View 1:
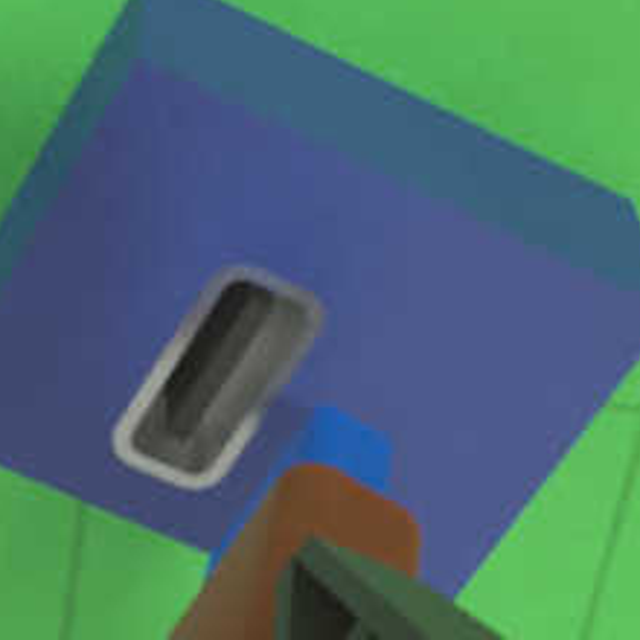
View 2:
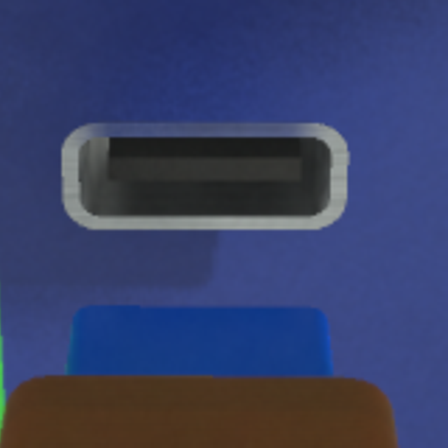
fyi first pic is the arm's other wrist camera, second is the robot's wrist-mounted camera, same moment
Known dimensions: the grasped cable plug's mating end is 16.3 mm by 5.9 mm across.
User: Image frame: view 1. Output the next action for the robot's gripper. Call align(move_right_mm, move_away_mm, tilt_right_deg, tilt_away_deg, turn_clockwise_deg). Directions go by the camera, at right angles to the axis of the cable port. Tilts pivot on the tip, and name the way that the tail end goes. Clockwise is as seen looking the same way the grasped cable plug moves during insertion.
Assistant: align(-5.4, -3.4, 9, 5, 0)
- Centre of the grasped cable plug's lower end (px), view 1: [298, 505]
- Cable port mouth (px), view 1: [217, 379]
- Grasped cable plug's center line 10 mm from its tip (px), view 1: [277, 608]
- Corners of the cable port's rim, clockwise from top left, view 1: [233, 272], [317, 310], [202, 481], [121, 446]
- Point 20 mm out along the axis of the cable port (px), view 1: [213, 591]
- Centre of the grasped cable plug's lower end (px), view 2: [200, 346]
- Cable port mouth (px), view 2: [204, 176]
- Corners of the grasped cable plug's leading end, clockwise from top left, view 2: [72, 303], [328, 305], [326, 388], [73, 387]
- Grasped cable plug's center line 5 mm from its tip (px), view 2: [199, 392]
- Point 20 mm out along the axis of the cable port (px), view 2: [206, 397]
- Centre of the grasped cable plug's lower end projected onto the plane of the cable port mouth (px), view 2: [199, 253]
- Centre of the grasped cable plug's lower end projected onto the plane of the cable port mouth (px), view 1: [294, 418]
